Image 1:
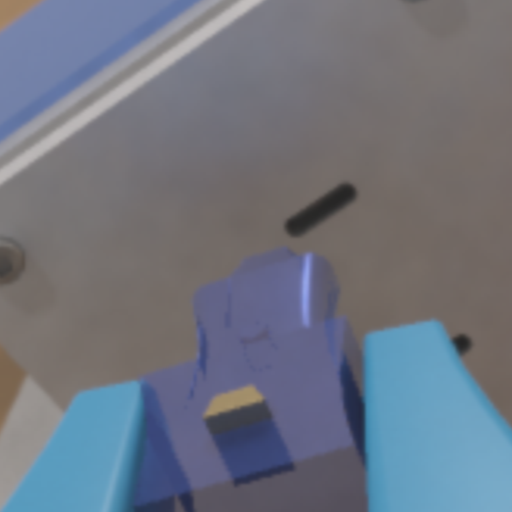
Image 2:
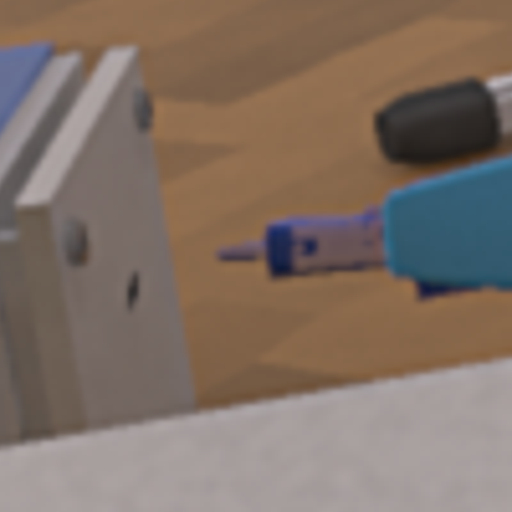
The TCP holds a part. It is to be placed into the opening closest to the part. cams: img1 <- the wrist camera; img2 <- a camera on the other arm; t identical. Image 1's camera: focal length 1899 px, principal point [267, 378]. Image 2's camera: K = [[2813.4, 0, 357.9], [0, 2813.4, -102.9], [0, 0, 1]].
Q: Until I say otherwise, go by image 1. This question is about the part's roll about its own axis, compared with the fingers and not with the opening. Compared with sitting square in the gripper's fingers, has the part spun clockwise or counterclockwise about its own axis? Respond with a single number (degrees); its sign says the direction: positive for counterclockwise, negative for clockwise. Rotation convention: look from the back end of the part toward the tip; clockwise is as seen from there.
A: 6

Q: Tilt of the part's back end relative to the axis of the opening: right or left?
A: left

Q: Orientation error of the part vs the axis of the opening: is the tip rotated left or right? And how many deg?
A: 6 degrees right

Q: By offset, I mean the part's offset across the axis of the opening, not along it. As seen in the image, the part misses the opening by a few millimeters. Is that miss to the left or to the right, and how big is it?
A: To the left, 5.4 mm

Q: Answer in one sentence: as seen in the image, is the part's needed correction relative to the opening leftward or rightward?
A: Its needed correction is rightward.

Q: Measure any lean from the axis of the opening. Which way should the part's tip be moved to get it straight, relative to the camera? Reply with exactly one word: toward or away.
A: away

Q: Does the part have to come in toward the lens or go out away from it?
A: out

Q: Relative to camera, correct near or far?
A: Far

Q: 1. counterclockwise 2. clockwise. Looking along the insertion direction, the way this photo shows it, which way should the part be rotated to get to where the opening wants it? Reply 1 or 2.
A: 1

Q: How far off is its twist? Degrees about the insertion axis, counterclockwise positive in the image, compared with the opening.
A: -15
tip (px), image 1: [266, 256]
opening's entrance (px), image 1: [320, 210]
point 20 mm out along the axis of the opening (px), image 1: [350, 325]
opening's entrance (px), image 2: [133, 290]
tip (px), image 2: [220, 253]
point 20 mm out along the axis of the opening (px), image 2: [335, 266]
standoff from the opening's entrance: 9.7 mm
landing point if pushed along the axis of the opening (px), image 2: [120, 265]
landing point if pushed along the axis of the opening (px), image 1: [256, 203]

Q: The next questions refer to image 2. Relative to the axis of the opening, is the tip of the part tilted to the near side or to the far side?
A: far side

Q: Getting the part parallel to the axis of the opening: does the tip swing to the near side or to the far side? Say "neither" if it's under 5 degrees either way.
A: near side
